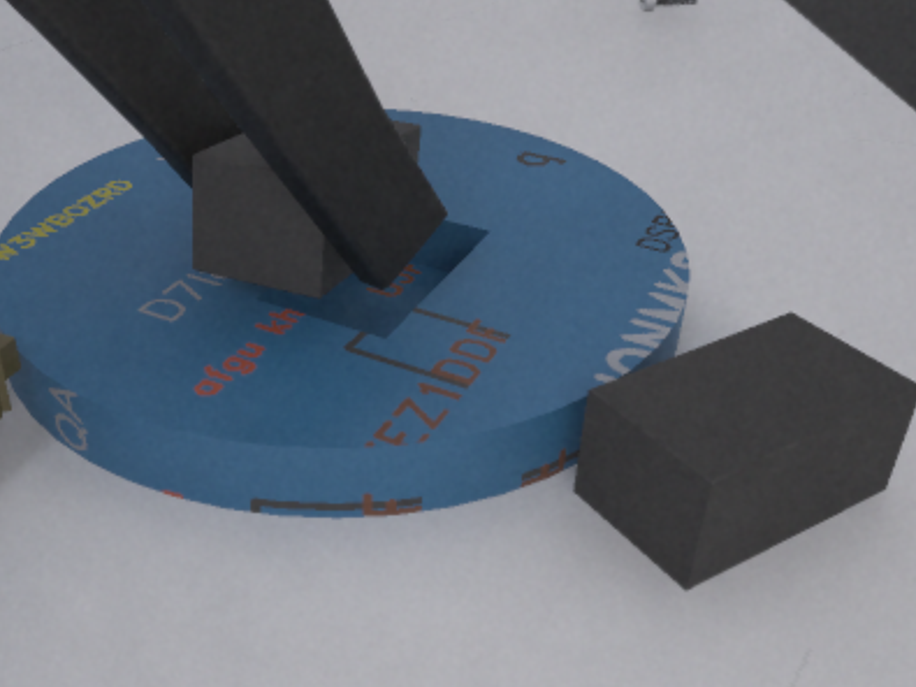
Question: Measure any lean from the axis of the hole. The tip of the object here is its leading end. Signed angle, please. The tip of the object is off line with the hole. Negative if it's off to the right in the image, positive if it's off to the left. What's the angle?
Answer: 4°

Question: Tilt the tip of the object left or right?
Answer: Right

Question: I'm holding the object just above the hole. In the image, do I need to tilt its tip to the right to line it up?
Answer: Yes

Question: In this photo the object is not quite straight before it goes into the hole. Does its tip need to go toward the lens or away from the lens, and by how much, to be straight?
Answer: Away from the lens, 8°

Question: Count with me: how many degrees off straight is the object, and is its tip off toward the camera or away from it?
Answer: 8 degrees, toward the camera.

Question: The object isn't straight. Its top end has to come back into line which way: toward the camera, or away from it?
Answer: toward

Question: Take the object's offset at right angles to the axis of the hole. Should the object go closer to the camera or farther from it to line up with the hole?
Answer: Farther

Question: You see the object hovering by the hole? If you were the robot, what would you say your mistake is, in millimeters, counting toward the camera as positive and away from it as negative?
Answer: +3 mm

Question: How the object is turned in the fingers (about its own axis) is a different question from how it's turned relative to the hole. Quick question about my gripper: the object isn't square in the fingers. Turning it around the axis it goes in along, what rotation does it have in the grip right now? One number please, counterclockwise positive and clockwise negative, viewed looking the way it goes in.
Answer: 30°

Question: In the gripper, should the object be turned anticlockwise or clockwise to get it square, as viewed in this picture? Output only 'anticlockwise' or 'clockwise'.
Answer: clockwise

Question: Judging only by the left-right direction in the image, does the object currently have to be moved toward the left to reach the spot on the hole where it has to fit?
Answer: No

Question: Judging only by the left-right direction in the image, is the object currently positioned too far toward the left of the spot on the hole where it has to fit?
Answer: Yes

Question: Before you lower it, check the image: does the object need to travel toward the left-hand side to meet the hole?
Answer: No

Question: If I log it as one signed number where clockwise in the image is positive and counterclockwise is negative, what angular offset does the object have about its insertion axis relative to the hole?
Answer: -6°

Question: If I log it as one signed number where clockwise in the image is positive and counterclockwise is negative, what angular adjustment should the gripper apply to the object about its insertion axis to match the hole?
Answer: 6°

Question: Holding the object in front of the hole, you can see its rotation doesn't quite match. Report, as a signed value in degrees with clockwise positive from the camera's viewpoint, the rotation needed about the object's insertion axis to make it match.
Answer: +6 degrees
